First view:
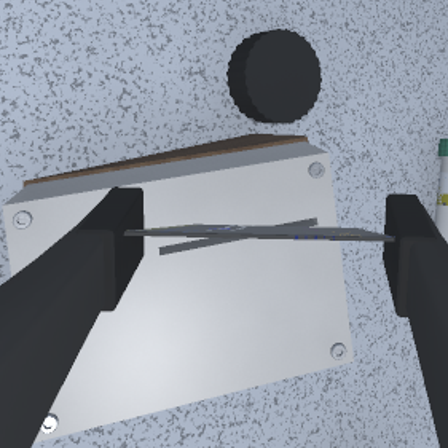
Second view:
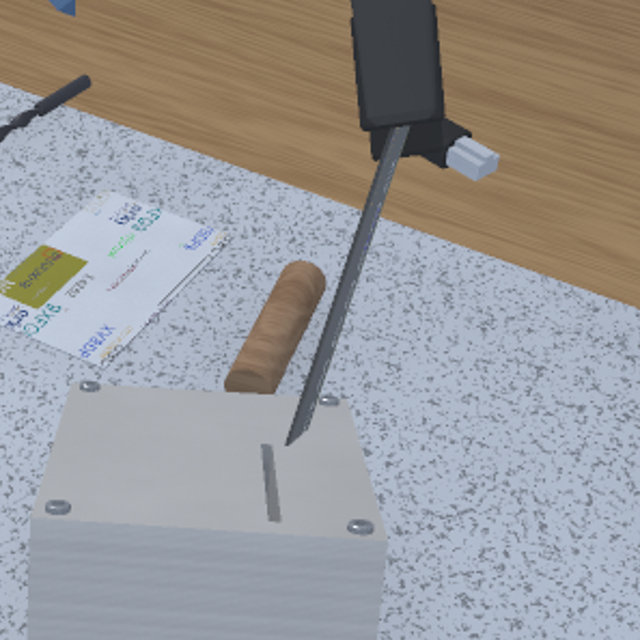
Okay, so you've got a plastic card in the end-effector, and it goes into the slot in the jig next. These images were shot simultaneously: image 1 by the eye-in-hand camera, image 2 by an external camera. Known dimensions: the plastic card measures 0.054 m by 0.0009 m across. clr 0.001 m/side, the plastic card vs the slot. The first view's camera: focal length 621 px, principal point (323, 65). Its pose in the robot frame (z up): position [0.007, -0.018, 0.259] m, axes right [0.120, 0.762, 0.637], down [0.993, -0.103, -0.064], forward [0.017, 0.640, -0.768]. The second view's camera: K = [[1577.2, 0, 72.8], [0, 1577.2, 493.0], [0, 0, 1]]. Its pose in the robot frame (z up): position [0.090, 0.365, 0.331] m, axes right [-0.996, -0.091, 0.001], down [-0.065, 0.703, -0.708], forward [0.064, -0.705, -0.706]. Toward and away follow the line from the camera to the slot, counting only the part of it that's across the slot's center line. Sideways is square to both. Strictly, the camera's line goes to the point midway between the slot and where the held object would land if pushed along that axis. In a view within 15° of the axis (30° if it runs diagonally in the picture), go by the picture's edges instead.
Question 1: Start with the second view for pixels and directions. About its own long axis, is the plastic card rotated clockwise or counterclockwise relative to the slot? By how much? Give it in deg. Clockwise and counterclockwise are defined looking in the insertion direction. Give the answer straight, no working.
Clockwise, 10°
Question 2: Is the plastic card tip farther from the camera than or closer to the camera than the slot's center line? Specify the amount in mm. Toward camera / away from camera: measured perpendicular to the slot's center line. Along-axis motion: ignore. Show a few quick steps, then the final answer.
The second view: leading end at (297, 437), slot at (270, 480)
The first view: leading end at (275, 227), slot at (240, 235)
Let g be the gap along the axis, d the offset away from the second view's camera, and s the offset to the right in the second view
s ≈ 5.2 mm
In the second view it looks 10.4 mm out along the axis: 0.95 g + 0.32 d = 10.4
In the first view it looks 11.4 mm across the axis (right is positive): -0.92 d + 0.39 s = 11.4
Solving: g = 14.4 mm, d = -10.2 mm
Answer: Closer, 10.2 mm
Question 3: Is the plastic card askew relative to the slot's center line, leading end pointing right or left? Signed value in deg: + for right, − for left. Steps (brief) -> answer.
Leading end at (297, 437)
50 mm back along its center line: (368, 224)
If it were straight, that would be at (317, 218)
The difference has a component of 52.6 px right
At about 4.59 px/mm, that's 52.6 / 4.59 = 11.5 mm
Its tail end leans asin(11.5 / 50) = 13° that way, so its leading end points left
Answer: -13
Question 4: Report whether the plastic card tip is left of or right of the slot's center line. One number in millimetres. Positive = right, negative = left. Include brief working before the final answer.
Leading end at (297, 437), slot at (270, 480)
Gap along the axis ≈ 14.5 mm
Pushed straight in, it lands at (291, 496)
Its miss has a component of 22.5 px right
Scale that way ≈ 4.3 px/mm
Offset = 22.5 / 4.3 = 5.2 mm
Answer: 5.2
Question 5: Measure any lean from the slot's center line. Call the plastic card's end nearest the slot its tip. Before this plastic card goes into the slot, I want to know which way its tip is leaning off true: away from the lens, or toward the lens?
Toward the lens
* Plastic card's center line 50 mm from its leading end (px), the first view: (268, 231)
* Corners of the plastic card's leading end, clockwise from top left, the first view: (198, 224), (352, 227), (352, 230), (198, 227)
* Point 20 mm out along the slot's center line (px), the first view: (248, 251)
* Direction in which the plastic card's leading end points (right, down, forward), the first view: [-0.04, 0.23, 0.97]
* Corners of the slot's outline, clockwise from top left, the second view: (260, 444), (272, 444), (281, 522), (268, 521)
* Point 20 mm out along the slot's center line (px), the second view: (277, 399)
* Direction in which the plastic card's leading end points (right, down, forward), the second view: [-0.29, 0.94, 0.17]
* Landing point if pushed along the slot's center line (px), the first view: (268, 217)
